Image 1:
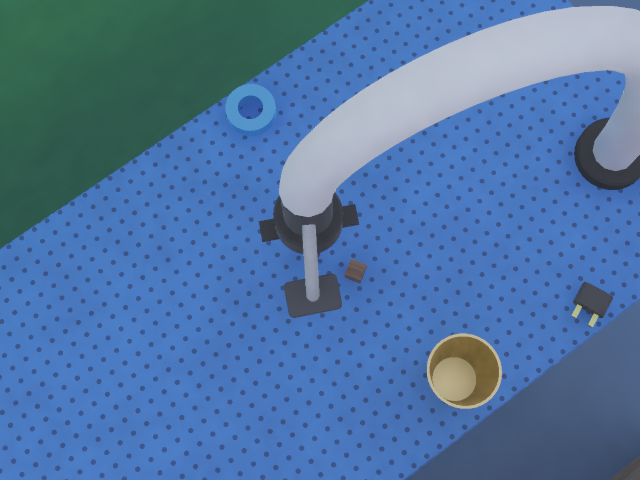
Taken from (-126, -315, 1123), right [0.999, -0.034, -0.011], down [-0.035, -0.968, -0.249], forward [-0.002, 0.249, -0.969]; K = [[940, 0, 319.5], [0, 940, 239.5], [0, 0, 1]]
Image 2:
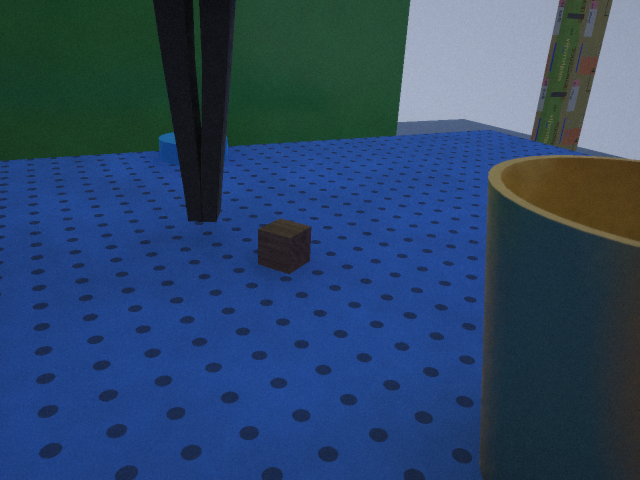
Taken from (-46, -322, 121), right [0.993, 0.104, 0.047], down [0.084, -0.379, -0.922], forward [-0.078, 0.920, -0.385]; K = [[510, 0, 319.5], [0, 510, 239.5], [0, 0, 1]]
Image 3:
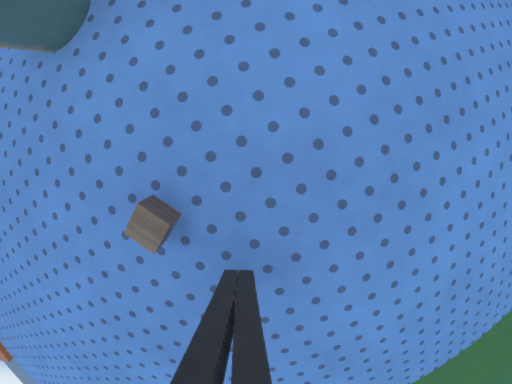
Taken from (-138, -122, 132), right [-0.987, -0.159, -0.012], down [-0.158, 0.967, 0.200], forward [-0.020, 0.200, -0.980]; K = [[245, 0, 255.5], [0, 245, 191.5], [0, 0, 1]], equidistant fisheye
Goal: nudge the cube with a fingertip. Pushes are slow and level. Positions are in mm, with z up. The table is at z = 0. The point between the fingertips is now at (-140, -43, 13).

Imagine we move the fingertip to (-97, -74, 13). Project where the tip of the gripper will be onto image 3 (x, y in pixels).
(168, 220)

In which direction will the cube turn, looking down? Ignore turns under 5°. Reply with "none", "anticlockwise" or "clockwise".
anticlockwise
